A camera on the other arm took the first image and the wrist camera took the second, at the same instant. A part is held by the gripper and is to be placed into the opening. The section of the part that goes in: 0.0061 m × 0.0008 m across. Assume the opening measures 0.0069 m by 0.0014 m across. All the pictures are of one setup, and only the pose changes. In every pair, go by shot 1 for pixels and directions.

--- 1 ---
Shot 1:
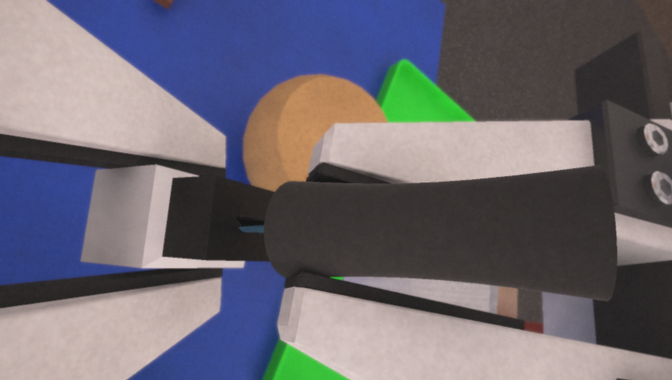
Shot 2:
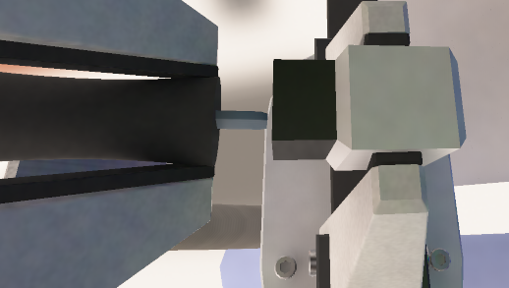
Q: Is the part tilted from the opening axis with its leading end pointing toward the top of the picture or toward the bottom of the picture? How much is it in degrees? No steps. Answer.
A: down, 1 degree
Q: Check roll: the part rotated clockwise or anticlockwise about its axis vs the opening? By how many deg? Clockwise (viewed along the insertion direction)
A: anticlockwise, 8 degrees
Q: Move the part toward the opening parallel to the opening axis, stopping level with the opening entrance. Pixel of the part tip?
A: x=245, y=228

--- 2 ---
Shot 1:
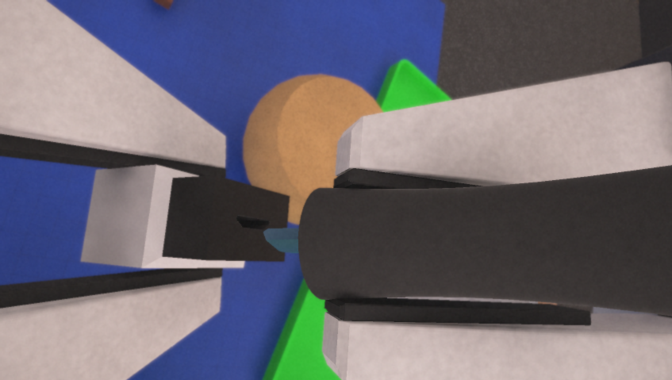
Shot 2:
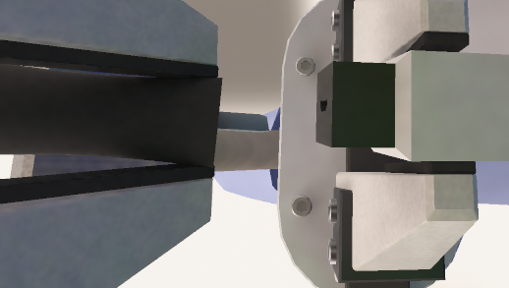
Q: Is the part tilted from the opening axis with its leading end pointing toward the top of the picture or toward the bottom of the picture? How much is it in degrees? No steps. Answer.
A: down, 3 degrees
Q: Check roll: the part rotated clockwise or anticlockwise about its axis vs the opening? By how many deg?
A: clockwise, 21 degrees
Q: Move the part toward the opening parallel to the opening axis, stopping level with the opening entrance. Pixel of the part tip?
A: x=227, y=241
